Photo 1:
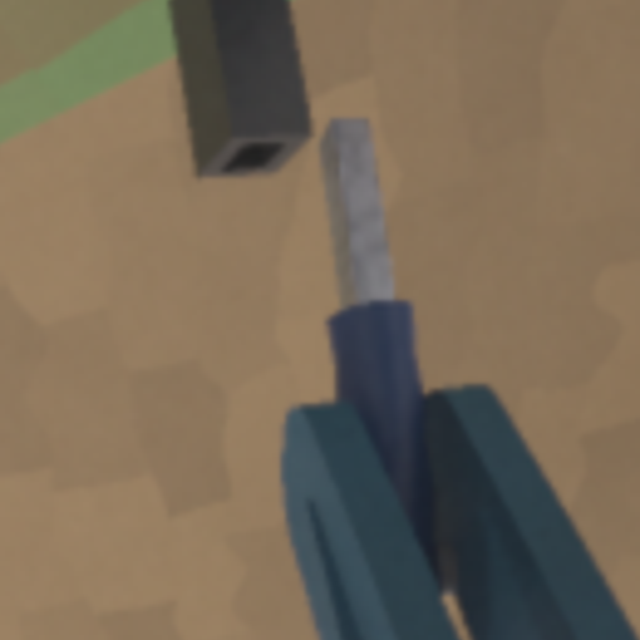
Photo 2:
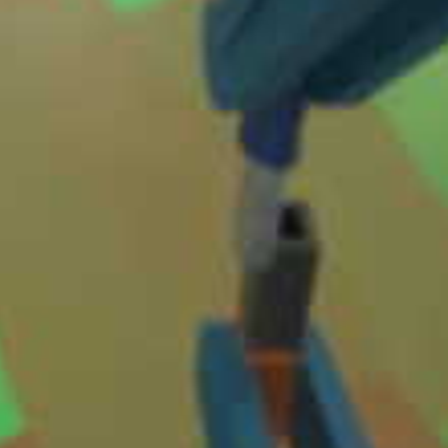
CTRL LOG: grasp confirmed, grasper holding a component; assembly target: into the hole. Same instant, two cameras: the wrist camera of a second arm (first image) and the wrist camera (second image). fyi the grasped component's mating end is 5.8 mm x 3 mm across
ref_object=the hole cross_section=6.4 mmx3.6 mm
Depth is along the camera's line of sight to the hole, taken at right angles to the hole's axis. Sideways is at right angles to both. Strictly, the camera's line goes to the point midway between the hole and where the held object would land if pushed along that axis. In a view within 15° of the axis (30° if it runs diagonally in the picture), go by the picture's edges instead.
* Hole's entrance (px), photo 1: [253, 157]
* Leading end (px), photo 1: [343, 129]
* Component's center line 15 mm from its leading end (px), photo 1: [372, 338]
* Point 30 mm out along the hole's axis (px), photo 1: [307, 571]
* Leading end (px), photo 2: [249, 253]
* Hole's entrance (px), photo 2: [286, 222]
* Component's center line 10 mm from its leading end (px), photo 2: [263, 173]
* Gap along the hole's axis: 0 mm
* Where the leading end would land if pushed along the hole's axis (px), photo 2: [249, 254]
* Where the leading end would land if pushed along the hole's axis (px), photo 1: [343, 127]
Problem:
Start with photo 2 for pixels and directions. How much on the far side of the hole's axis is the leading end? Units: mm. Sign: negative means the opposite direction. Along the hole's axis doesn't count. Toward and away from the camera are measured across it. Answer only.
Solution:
-7
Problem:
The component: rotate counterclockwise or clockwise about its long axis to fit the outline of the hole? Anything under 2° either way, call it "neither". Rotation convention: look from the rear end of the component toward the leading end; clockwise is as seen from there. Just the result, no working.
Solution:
Clockwise
